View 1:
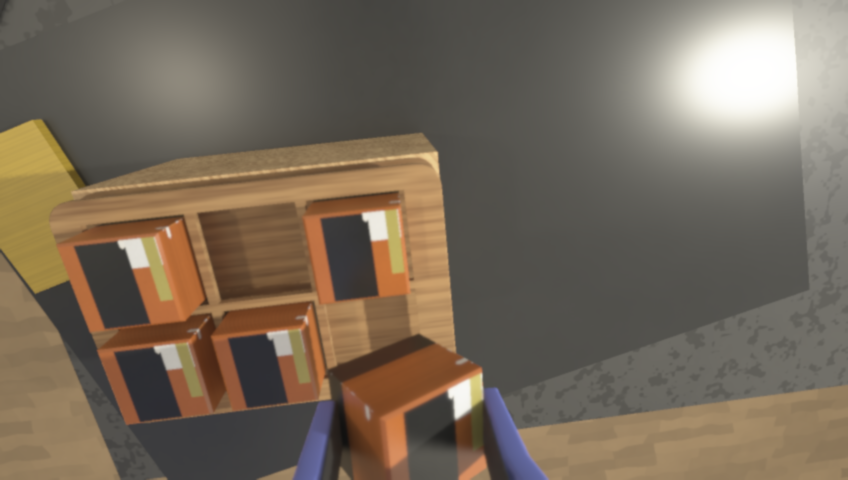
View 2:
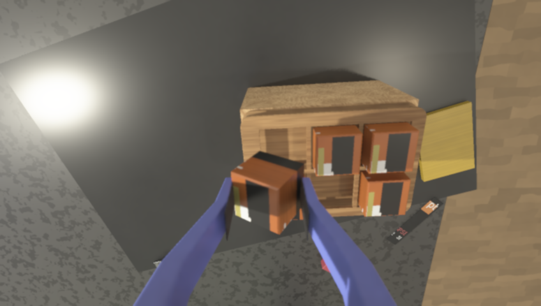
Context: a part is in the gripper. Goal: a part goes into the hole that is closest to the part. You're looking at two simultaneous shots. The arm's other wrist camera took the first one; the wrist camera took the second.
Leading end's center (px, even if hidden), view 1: (379, 395)
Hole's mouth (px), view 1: (375, 334)
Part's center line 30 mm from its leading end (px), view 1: (437, 444)
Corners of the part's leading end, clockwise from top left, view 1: (328, 369), (415, 335), (421, 417), (341, 460)
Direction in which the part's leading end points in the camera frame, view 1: [-0.60, -0.15, 0.79]
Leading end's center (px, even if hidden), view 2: (281, 177)
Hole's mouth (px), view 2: (283, 150)
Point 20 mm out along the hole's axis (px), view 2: (284, 161)
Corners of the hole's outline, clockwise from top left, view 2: (258, 129), (306, 126), (306, 169), (262, 171)
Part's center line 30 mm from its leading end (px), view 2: (255, 202)
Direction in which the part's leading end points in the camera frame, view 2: [0.54, -0.42, 0.73]
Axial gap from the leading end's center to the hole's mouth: 41.3 mm
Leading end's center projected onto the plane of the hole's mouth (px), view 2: (280, 152)
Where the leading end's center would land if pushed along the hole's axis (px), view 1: (381, 329)
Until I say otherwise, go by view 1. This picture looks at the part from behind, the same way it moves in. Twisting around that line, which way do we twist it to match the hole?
Counterclockwise.
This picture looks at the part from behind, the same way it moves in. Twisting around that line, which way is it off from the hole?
Clockwise.
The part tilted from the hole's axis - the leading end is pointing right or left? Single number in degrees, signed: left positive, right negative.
32
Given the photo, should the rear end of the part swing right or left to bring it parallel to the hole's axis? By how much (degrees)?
Left, 32°
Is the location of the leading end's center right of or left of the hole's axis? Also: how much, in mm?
Right, 2.6 mm
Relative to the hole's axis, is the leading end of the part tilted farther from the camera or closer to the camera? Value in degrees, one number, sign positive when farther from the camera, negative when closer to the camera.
10
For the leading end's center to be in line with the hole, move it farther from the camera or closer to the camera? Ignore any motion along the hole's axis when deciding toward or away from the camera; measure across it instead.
Farther
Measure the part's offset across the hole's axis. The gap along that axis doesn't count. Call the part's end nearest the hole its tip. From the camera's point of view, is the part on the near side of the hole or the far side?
The near side.
